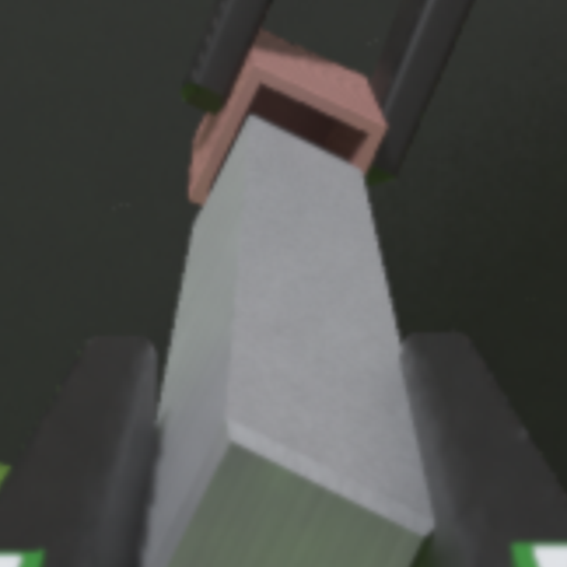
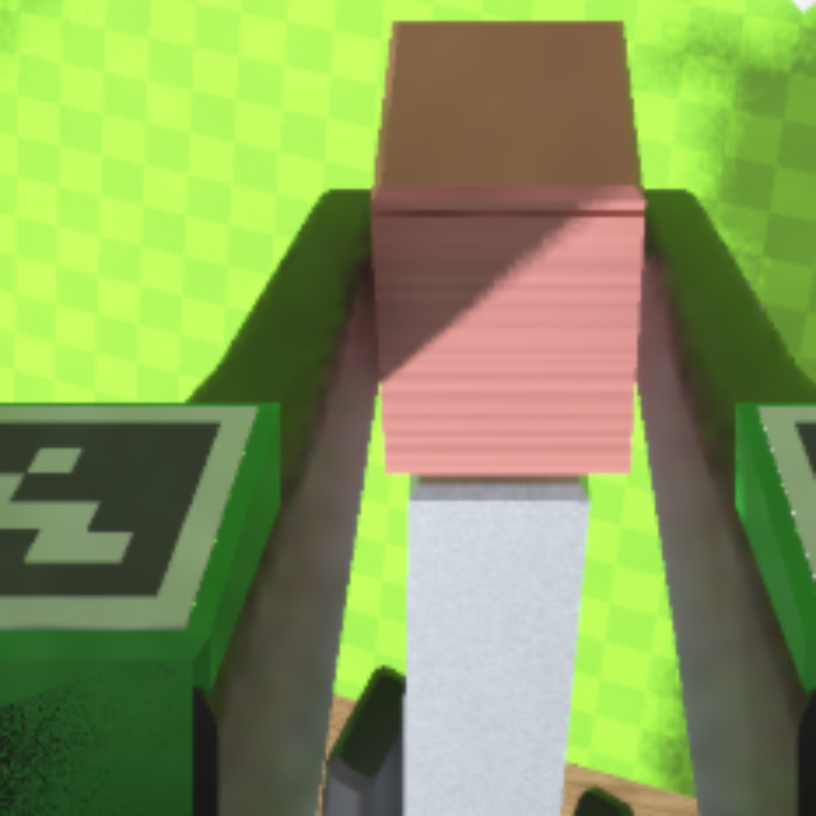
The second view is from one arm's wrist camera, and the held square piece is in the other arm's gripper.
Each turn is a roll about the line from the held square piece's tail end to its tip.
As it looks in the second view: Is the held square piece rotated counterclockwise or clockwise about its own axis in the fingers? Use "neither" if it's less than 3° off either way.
Counterclockwise
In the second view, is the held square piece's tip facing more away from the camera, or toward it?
Toward
